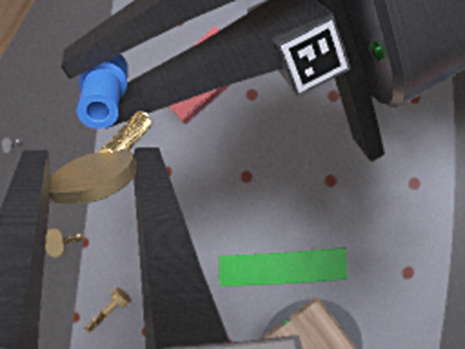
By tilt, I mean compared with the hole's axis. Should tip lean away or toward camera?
away
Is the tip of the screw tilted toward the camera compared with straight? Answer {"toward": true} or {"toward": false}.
{"toward": true}
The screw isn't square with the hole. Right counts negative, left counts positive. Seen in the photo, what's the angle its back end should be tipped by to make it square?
-26°
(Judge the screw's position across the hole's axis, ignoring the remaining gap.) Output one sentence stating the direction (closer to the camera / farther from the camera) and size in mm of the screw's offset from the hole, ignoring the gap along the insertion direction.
The screw is 1.5 mm closer to the camera.
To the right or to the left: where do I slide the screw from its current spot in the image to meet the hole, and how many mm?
To the left, 11.2 mm
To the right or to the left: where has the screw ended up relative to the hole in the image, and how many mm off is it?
To the right, 11.2 mm
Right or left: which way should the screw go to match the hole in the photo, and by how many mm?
Left, 11.2 mm
